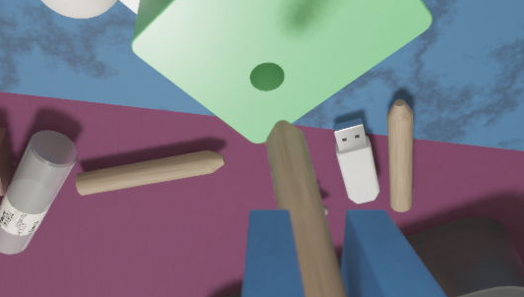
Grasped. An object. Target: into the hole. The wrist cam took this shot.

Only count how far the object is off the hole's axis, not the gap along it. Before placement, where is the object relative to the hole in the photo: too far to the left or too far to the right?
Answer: It's too far to the right.

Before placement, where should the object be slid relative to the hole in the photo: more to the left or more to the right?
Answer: It should be slid more to the left.

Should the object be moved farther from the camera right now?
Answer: Yes

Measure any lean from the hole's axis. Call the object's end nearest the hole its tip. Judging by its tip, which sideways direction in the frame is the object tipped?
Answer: Left

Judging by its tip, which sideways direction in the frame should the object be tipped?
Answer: Right

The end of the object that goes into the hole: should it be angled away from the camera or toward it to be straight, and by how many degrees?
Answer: Toward the camera, 1.7°

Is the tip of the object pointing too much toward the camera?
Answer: No
